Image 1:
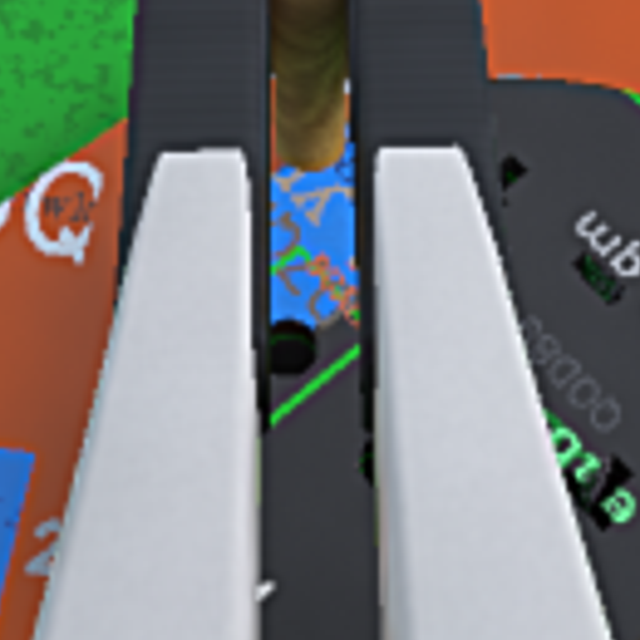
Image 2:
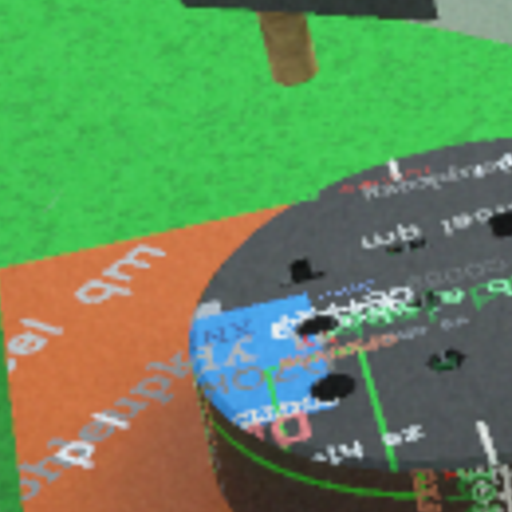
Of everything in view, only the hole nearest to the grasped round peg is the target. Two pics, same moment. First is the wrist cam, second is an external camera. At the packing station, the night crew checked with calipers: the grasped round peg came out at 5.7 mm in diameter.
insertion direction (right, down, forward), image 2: [0.08, 0.90, 0.44]
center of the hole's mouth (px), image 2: (332, 387)
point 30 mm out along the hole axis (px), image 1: (281, 214)
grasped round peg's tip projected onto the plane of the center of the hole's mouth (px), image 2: (351, 377)
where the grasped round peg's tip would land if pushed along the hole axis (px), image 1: (314, 358)
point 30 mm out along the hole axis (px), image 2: (295, 189)
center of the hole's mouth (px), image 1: (288, 347)
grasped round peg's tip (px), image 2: (296, 76)

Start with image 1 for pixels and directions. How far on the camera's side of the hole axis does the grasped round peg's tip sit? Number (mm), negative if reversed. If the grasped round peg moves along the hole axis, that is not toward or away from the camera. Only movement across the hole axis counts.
1.3
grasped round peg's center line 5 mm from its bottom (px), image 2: (287, 40)
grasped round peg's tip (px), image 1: (310, 144)
